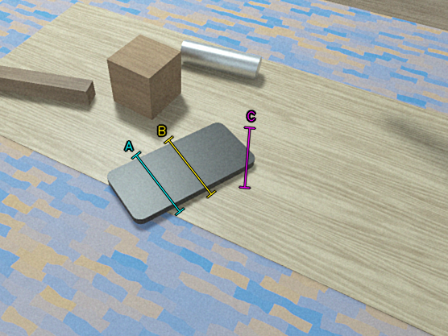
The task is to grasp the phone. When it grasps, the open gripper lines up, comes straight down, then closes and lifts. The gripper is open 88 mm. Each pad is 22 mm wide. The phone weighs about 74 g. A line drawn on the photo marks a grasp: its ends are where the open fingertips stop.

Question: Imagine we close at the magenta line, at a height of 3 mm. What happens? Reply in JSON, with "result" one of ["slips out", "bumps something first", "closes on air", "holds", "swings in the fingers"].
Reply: {"result": "slips out"}
